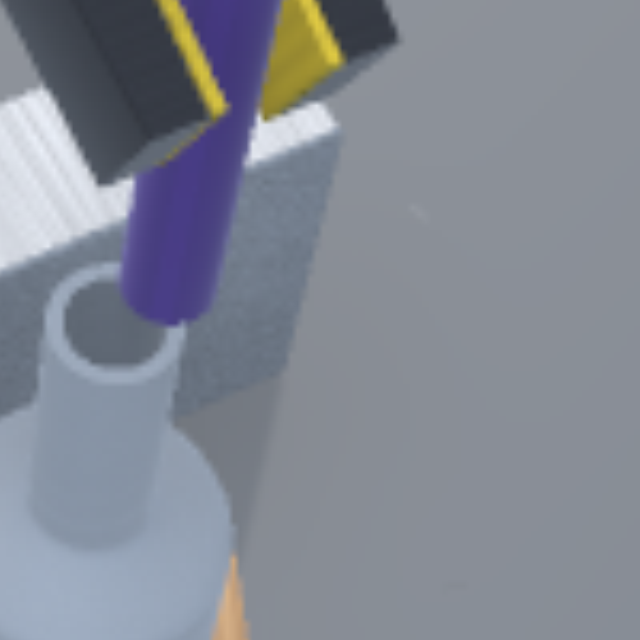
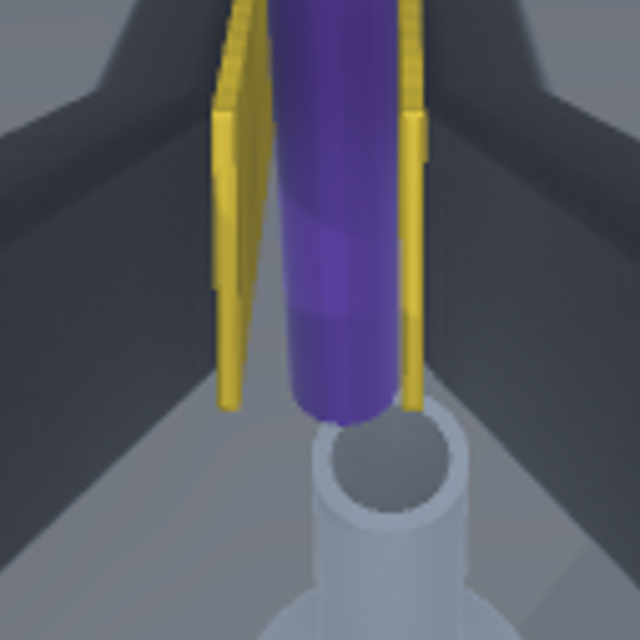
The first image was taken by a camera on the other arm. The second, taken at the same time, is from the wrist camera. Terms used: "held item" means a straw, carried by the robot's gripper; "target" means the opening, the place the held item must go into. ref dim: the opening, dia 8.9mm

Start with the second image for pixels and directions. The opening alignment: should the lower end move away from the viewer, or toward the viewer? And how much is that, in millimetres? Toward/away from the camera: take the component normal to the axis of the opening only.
1.9 mm toward

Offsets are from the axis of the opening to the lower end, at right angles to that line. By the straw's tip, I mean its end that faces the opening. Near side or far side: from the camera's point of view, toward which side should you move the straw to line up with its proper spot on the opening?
Near side

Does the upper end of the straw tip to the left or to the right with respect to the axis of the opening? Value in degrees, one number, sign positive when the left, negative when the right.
0

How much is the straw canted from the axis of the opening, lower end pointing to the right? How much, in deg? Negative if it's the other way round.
0

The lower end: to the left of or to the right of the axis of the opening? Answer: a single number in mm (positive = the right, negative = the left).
-3.3

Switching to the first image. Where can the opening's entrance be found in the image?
(115, 323)

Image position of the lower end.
(168, 281)

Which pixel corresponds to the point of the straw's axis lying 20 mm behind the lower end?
(194, 148)

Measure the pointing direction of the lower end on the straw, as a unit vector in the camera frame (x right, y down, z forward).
[-0.01, 0.56, 0.83]

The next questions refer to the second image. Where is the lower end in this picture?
(344, 375)

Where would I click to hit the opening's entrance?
(390, 457)

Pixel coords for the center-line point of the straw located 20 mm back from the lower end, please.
(338, 189)

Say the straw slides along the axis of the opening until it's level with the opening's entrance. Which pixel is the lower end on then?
(346, 435)

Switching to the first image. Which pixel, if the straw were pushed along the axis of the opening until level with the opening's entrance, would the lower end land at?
(160, 325)
